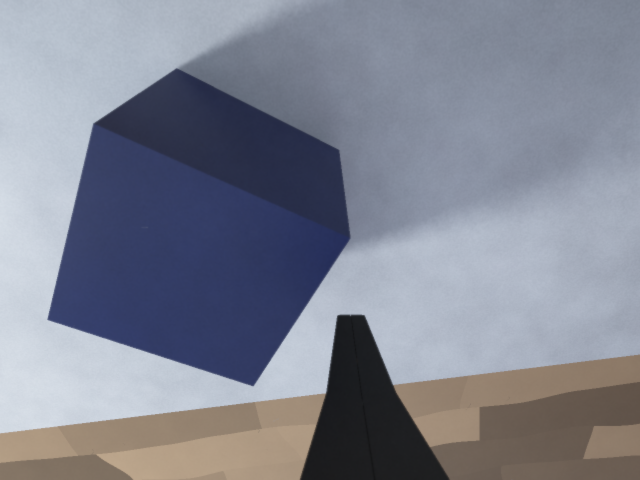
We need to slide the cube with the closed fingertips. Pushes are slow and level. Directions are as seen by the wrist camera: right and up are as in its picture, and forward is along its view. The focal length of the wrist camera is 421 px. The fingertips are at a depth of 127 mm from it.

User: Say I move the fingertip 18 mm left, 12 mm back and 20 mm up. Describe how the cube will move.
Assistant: It slides, and turns counterclockwise by about 15° (seen from above).
